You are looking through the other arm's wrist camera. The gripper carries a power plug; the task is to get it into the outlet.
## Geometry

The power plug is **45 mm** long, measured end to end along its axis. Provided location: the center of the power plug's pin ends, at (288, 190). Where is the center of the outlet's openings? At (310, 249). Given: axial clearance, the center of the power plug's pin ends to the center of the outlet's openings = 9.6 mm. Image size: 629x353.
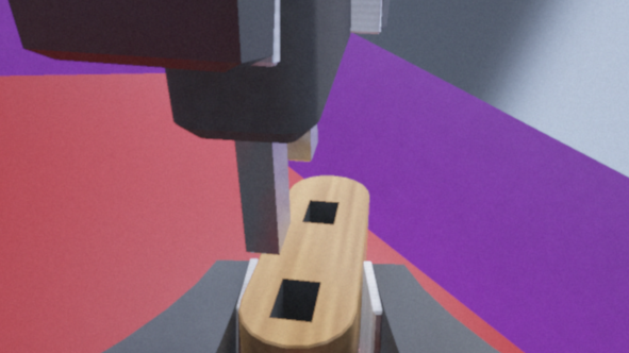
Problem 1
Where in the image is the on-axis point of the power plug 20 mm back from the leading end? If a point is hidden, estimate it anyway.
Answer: (281, 53)
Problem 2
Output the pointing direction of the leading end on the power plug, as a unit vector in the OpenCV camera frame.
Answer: [0.02, 0.90, 0.43]
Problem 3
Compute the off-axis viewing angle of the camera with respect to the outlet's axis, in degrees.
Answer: 56 degrees
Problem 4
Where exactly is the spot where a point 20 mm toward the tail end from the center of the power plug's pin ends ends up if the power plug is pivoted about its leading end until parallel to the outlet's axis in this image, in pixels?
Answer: (285, 49)
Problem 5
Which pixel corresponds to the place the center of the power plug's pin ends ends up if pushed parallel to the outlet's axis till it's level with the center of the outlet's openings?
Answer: (289, 248)
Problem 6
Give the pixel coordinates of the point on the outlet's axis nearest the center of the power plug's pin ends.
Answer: (310, 191)
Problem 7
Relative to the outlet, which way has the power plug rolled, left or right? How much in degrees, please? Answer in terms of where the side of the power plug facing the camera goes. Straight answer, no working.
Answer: 0 degrees
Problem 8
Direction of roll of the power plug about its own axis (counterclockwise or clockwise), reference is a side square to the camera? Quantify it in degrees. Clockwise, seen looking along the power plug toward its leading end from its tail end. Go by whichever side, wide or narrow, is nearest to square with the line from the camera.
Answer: clockwise, 14 degrees
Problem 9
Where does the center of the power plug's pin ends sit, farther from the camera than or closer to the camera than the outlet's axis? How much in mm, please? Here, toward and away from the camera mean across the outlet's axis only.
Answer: 0 mm
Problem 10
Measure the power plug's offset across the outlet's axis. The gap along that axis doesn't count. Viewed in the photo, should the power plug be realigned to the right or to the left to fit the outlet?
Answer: Right
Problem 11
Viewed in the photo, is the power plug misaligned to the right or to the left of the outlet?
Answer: Left
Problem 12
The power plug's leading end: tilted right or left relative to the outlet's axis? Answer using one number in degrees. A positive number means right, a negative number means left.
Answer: 1
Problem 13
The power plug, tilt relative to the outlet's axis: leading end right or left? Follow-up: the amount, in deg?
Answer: right, 1 degree
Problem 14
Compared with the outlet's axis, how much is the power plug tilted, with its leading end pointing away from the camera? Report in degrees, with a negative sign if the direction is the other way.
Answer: 5
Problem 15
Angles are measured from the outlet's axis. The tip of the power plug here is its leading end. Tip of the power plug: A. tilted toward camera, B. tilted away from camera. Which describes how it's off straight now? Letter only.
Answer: B
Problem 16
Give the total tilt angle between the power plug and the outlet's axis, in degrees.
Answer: 6 degrees
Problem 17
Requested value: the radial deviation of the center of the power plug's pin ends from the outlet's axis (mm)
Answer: 3 mm
